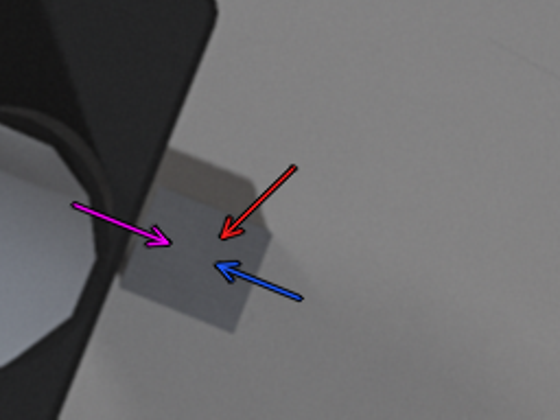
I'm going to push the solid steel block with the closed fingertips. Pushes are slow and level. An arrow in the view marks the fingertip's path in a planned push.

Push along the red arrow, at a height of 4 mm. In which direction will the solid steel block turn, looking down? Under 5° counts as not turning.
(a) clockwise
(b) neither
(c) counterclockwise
a
